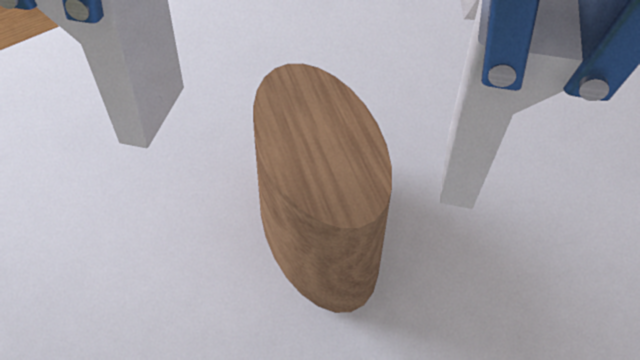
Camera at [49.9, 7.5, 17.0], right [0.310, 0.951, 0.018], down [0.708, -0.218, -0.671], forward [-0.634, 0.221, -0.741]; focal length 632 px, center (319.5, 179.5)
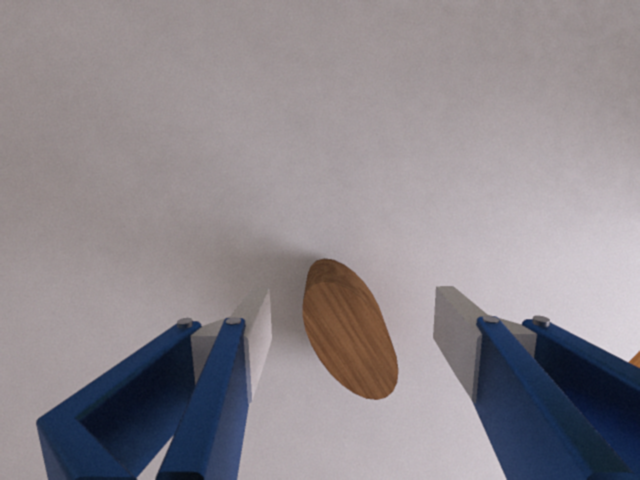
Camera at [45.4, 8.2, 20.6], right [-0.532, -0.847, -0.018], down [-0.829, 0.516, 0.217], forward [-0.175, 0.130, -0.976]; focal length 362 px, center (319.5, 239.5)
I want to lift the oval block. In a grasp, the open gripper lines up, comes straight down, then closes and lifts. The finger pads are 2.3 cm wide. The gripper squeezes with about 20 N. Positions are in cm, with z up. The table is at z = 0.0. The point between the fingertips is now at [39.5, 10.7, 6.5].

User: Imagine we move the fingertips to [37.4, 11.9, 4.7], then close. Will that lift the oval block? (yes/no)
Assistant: no

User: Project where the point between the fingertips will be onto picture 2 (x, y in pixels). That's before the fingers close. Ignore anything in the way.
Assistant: [349, 344]

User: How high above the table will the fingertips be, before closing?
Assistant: 4.7 cm

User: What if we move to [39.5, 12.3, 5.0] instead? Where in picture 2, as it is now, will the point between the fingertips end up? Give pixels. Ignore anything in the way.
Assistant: [319, 317]

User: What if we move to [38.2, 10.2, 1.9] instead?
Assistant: [366, 293]
